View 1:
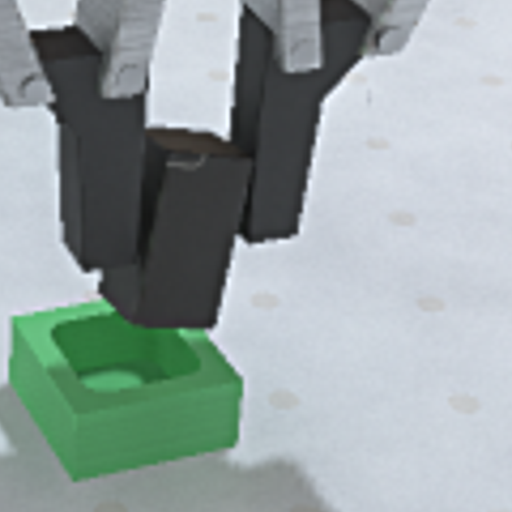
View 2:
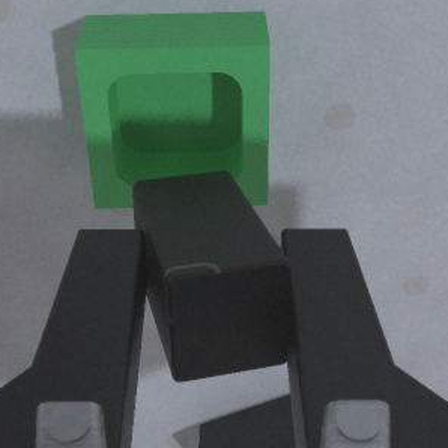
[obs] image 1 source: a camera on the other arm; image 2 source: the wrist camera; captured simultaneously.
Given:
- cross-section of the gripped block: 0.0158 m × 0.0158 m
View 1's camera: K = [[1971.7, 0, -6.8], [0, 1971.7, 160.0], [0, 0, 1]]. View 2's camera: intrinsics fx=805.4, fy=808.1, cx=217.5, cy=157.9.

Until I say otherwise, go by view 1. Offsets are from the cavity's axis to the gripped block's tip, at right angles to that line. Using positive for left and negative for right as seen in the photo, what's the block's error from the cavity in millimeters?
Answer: -5 mm
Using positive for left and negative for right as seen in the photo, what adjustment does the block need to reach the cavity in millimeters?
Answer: +5 mm
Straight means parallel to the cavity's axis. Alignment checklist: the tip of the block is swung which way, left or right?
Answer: left
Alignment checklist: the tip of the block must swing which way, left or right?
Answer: right
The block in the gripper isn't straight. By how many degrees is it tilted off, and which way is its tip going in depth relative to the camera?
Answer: 15.2°, tip toward the camera
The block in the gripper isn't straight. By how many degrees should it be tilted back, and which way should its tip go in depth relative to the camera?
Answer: 15.2°, tip away from the camera
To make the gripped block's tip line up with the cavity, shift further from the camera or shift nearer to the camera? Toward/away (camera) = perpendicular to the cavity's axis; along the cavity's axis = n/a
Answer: Further
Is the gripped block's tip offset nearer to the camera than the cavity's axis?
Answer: Yes
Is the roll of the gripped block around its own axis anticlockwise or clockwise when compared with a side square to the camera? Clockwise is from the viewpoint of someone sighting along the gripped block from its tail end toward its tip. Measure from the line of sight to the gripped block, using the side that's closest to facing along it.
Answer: Anticlockwise
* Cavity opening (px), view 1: (124, 347)
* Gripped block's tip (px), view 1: (155, 312)
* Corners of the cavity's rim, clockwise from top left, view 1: (42, 325), (156, 303), (209, 370), (90, 395)
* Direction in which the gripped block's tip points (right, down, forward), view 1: [-0.18, 0.95, 0.25]
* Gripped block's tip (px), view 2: (183, 220)
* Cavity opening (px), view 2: (177, 132)
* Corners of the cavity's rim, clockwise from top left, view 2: (104, 74), (242, 71), (243, 185), (117, 188)
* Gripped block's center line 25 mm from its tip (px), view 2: (222, 302)
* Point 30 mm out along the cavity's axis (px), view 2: (168, 246)
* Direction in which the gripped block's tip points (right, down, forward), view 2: [-0.24, -0.37, 0.90]
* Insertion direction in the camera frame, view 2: [-0.01, -0.54, 0.84]
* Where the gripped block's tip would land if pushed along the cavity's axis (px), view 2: (185, 175)
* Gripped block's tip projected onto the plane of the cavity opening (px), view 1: (150, 374)
